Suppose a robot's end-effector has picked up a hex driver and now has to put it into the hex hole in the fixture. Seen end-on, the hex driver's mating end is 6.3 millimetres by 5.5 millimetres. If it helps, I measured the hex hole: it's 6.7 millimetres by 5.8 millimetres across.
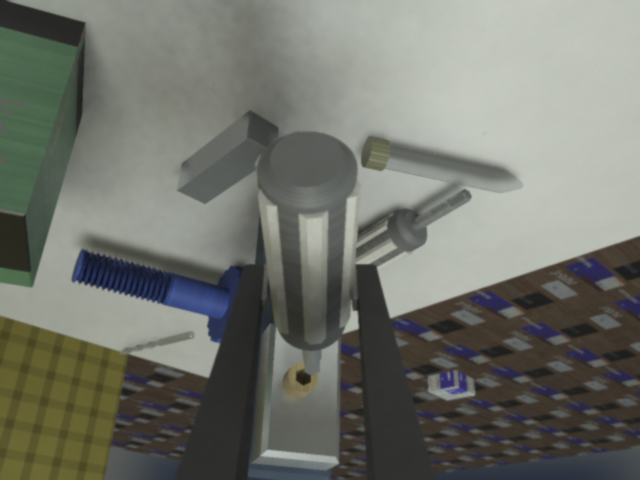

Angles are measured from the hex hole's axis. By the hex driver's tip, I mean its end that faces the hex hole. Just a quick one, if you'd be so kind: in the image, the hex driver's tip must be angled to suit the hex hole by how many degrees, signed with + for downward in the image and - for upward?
-5°
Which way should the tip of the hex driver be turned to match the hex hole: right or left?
Left
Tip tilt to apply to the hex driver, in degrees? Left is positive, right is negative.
+19°
